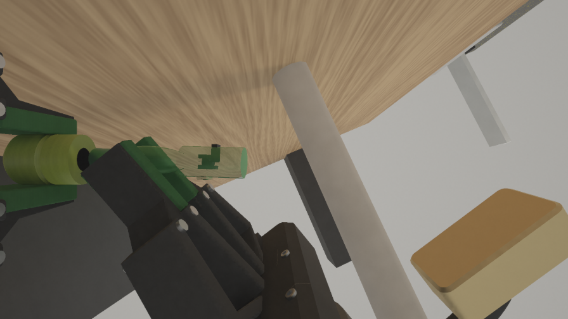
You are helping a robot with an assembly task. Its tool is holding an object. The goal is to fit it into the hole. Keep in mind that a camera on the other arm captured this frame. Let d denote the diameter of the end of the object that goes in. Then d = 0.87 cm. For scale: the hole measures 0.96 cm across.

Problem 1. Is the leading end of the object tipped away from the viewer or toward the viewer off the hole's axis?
Away
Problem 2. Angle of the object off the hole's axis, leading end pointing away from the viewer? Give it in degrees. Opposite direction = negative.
11
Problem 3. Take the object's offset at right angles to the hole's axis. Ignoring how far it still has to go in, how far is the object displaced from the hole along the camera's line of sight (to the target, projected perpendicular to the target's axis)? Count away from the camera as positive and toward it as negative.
+3.2 mm
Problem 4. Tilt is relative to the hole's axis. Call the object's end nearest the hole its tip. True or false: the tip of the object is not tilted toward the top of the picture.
False
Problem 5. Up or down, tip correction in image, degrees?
Down 2°
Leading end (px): [95, 158]
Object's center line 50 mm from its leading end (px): [210, 161]
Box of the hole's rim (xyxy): [76, 147, 90, 171]
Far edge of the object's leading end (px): [102, 158]
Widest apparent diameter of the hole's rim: 23 px
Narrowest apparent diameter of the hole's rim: 14 px
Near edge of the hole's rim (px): [76, 159]
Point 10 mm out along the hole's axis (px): [109, 159]
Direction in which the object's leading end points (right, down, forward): [-1.00, -0.03, 0.09]
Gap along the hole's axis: 2.9 mm
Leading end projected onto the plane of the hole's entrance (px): [88, 158]
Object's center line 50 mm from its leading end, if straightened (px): [215, 158]
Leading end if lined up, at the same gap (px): [91, 159]
